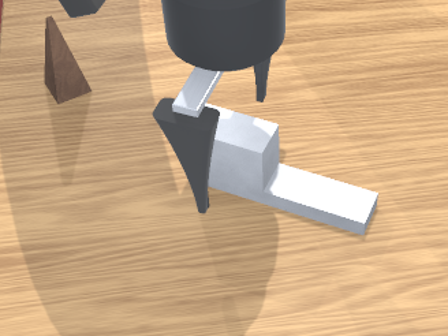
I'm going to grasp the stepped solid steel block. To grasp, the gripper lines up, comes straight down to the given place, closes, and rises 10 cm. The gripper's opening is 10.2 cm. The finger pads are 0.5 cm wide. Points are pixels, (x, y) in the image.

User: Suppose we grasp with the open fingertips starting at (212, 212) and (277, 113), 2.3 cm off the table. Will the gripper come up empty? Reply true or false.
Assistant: false
